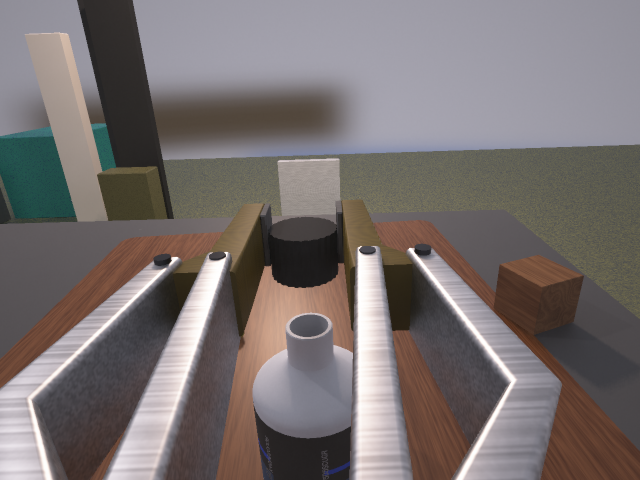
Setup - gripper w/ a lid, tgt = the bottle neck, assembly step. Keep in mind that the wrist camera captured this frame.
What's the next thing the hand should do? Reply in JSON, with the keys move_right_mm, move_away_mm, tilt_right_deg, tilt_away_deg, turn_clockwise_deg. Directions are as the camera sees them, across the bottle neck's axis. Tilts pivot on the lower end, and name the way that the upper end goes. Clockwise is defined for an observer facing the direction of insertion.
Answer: {"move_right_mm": 0.1, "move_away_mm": 0.0, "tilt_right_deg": 0, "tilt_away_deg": 0, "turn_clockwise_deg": 0}
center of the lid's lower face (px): (305, 271)
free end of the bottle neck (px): (308, 325)
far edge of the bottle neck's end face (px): (308, 312)
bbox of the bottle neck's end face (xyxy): [286, 312, 331, 339]
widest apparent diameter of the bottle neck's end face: 45 px
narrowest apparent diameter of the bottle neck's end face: 26 px
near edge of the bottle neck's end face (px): (309, 339)
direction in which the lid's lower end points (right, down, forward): [0.03, 0.93, 0.37]
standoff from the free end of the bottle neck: 25 mm
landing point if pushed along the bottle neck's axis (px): (308, 325)
